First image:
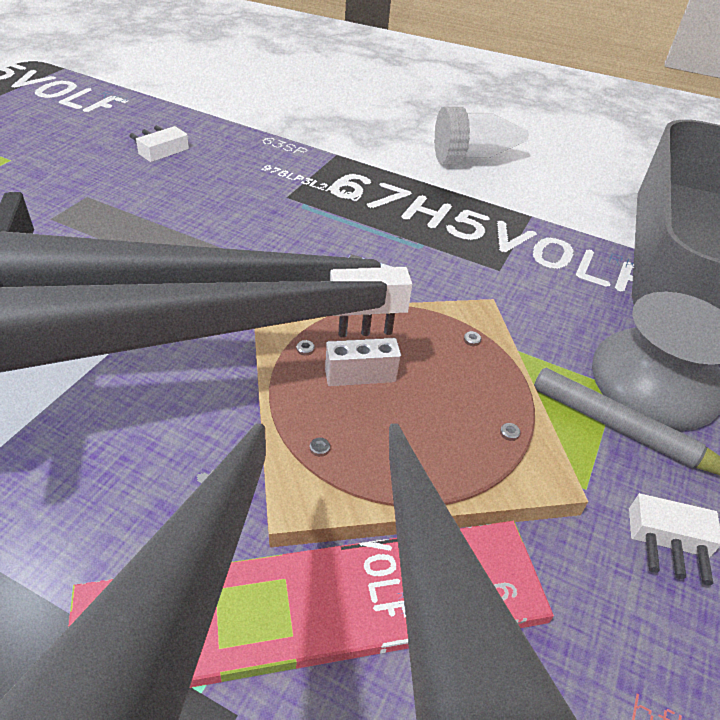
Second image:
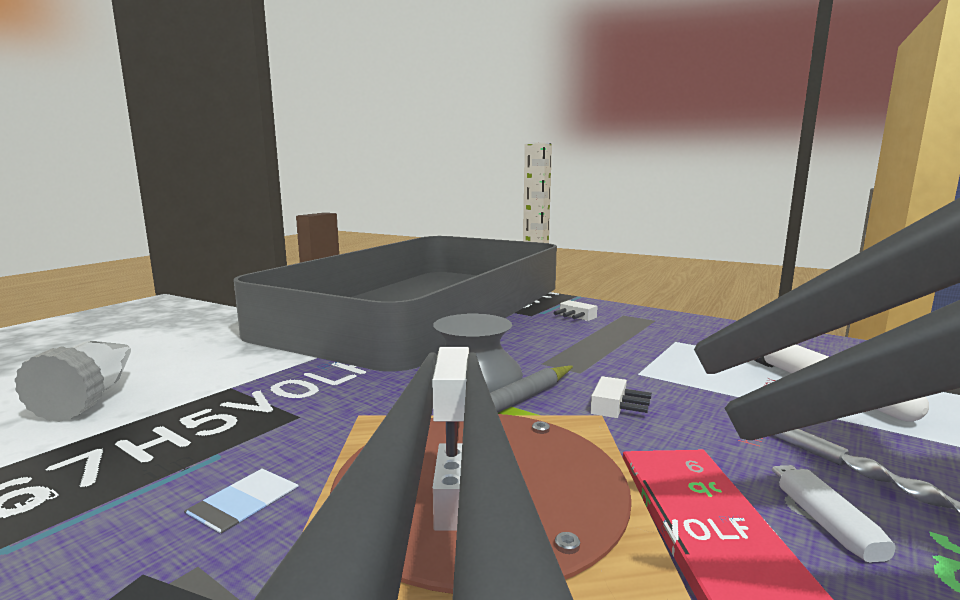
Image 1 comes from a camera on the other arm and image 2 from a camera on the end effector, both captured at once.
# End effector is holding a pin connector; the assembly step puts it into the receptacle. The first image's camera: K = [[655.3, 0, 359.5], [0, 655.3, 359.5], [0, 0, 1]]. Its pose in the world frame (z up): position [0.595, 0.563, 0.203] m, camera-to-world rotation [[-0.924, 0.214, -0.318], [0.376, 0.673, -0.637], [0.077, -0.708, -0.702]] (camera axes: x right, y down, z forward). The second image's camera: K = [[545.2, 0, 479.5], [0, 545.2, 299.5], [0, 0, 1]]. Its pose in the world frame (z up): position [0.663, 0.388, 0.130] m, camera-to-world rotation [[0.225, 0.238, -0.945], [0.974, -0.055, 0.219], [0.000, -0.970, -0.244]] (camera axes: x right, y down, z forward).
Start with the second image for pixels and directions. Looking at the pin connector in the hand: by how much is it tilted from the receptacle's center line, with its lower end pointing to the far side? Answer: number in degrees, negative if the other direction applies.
0
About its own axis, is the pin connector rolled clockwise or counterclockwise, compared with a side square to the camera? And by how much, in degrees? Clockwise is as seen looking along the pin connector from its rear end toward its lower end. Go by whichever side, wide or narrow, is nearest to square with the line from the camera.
clockwise, 3 deg
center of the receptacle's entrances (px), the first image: [363, 348]
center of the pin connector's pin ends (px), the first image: [365, 333]
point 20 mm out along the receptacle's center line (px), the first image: [368, 305]
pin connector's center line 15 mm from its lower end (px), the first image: [369, 299]
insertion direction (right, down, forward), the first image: [-0.08, 0.71, 0.70]
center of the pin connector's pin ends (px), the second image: [453, 440]
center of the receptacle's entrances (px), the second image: [451, 464]
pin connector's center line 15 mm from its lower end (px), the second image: [452, 393]
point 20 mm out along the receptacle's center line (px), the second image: [450, 402]
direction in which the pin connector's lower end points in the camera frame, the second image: [0.00, 0.97, 0.25]
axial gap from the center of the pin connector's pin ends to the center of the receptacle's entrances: 8.1 mm
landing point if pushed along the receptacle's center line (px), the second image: [453, 464]
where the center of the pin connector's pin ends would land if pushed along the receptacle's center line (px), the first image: [363, 350]
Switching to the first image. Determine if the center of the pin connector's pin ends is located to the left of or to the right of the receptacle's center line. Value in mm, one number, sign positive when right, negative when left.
0.1
